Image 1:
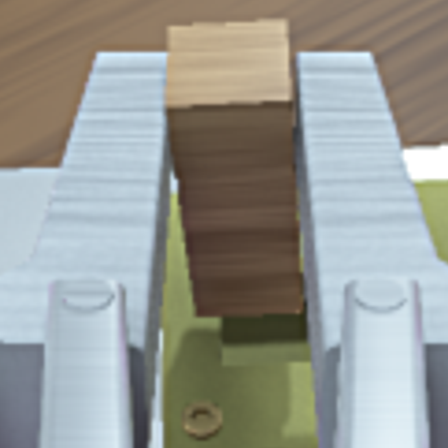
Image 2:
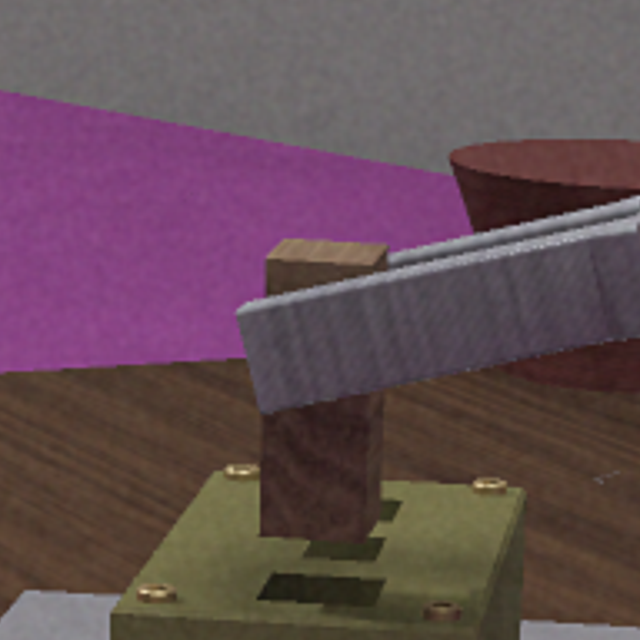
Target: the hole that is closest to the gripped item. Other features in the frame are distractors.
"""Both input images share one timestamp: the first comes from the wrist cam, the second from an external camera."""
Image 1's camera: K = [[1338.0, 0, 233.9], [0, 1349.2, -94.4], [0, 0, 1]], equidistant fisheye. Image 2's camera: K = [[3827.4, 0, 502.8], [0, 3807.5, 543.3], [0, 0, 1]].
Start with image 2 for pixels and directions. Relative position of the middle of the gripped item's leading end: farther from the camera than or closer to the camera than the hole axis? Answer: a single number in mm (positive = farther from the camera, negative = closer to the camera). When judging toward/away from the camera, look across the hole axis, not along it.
-3.7
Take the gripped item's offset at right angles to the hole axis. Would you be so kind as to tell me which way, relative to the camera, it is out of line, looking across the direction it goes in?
Toward the camera
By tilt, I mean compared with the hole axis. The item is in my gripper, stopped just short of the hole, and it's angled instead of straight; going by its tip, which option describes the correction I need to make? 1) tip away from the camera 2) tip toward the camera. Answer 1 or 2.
2
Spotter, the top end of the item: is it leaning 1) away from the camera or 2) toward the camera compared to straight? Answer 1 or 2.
2
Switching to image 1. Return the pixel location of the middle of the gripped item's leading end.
x=248, y=274
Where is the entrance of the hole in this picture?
x=276, y=317
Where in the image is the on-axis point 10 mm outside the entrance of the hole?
x=276, y=273
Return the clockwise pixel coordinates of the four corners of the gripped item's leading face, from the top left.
x=197, y=237, x=299, y=232, x=303, y=312, x=195, y=317
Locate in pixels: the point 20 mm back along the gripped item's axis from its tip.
x=238, y=173
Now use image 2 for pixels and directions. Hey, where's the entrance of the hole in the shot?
x=322, y=589
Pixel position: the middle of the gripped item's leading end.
x=320, y=526
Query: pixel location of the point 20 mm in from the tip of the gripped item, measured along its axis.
x=324, y=386
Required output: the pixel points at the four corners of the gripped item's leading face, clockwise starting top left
x=277, y=509, x=380, y=516, x=364, y=543, x=259, y=536
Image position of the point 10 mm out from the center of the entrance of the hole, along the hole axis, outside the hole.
x=324, y=520
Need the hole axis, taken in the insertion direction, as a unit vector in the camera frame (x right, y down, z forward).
[-0.04, 0.97, 0.23]
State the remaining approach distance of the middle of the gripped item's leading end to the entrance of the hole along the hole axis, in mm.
10.0 mm
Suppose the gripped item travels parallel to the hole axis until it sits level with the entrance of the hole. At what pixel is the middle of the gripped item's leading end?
x=318, y=596
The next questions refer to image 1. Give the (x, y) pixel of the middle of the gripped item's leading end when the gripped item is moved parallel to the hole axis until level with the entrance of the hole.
x=250, y=318
